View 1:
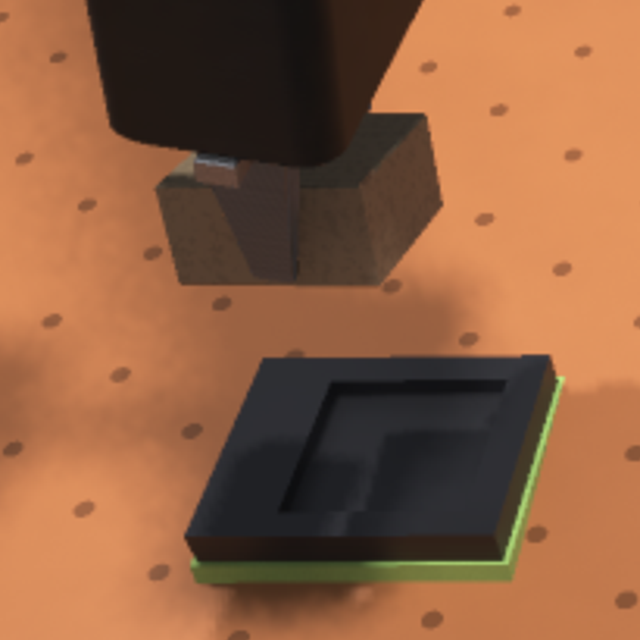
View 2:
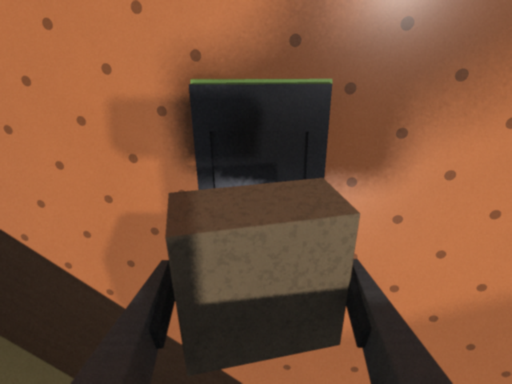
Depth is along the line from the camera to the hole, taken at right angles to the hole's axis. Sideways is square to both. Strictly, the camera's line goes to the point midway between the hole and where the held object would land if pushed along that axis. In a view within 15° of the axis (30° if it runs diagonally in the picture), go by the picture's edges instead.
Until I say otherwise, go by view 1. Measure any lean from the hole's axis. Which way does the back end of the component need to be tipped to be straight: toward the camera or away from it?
The back end needs to be tipped toward the camera.
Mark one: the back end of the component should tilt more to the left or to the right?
left
